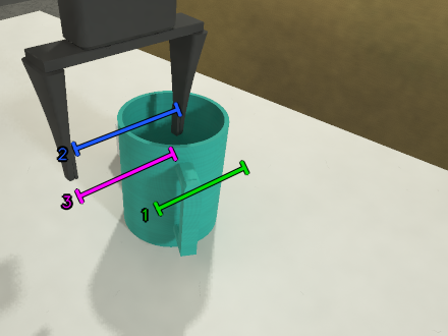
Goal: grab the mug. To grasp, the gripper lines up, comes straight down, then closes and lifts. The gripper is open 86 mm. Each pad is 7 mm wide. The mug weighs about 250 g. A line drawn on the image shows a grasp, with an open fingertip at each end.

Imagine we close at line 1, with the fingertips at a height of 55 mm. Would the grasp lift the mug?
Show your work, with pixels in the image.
Open fingertips: (158, 208) and (244, 167)
Way in: clear.
The fingers overlap it by 43 mm from their tips.
Width at the pads: 48 mm
Once gripped, the pads press on it head-on.
Weight: about 250 g
Center of mass: (173, 180), 32 mm horizontally from the middle of where it's gripped
The pads can hold that.
Answer: Yes.
